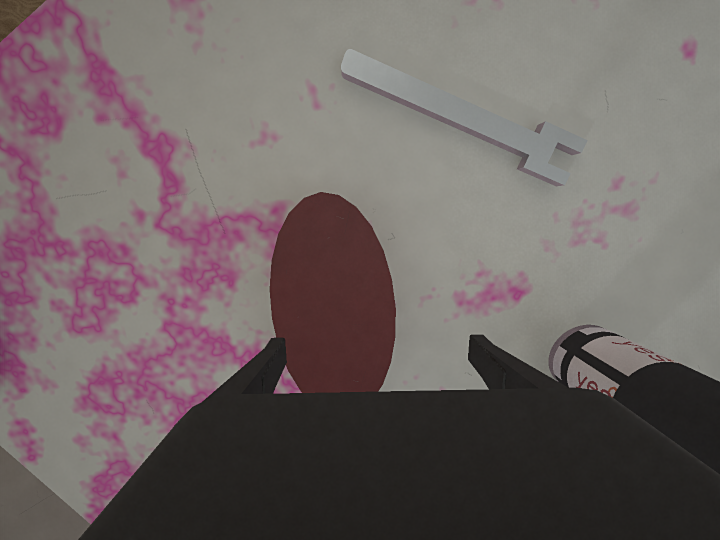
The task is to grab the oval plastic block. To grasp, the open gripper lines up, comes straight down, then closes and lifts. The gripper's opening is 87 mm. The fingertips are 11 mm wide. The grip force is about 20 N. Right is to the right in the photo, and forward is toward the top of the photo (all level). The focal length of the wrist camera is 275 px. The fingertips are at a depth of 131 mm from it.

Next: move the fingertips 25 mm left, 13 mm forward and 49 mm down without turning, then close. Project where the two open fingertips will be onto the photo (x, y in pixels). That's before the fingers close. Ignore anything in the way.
(265, 294) and (401, 292)

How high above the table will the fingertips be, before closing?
20 mm

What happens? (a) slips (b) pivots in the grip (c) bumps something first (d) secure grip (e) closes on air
d
